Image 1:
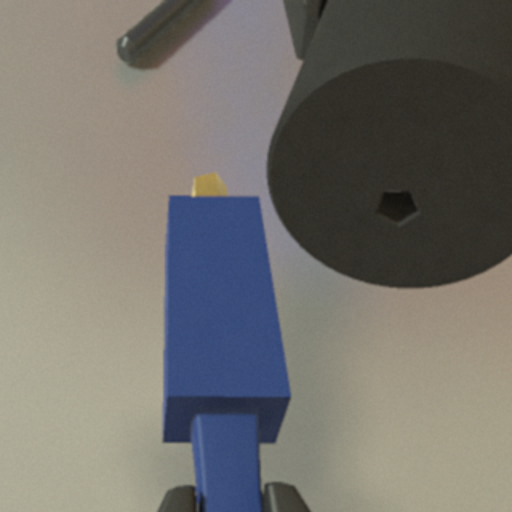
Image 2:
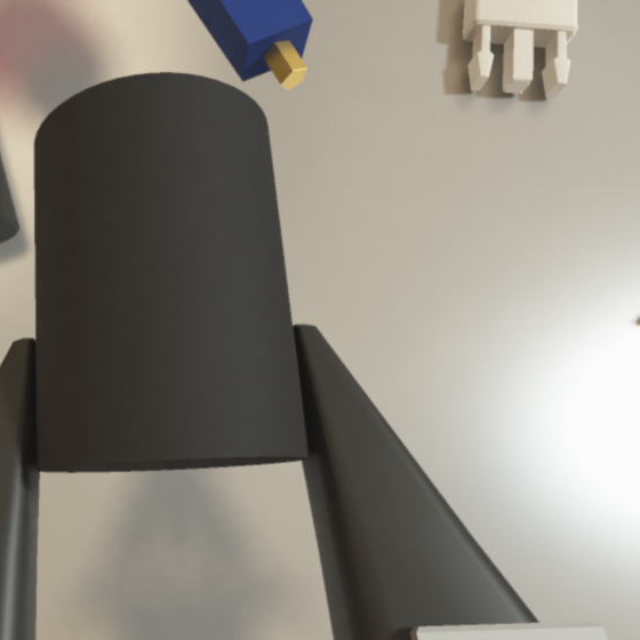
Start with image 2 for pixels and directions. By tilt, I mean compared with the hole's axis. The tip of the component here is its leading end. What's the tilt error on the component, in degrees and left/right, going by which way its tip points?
20.2° right

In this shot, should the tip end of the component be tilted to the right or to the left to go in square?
It should be tilted to the left.

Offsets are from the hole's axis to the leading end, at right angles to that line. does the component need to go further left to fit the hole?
yes

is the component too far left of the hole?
no
